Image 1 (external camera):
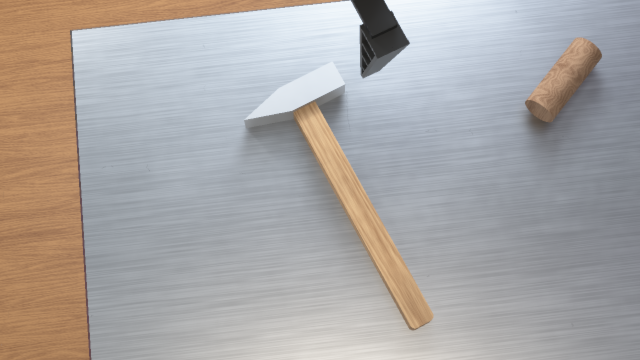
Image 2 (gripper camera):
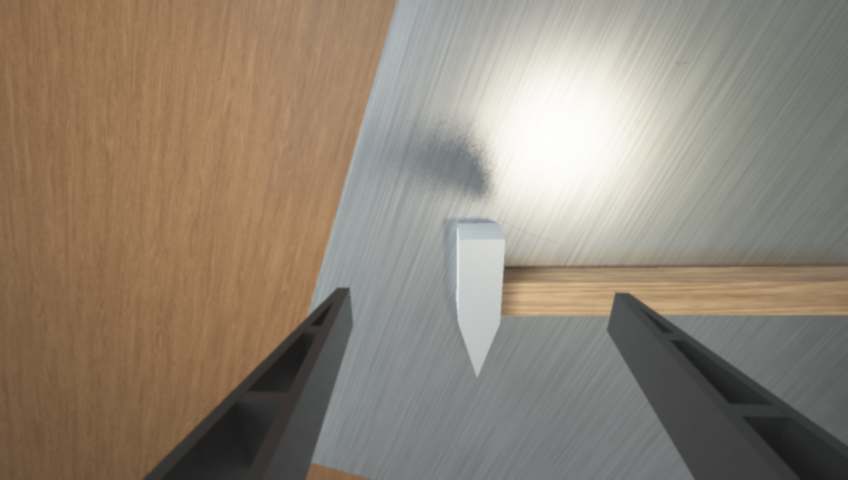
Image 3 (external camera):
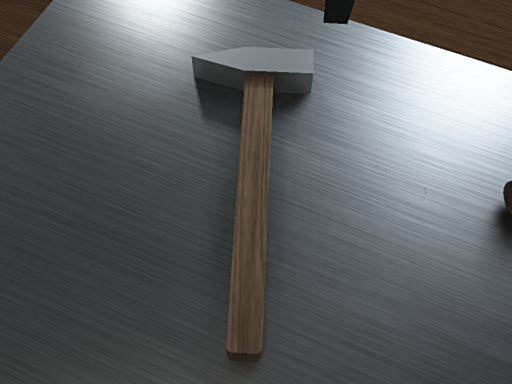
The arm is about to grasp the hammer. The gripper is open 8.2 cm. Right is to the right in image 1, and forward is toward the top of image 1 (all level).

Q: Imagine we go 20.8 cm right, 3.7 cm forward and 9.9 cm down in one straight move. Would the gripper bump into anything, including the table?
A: Yes.
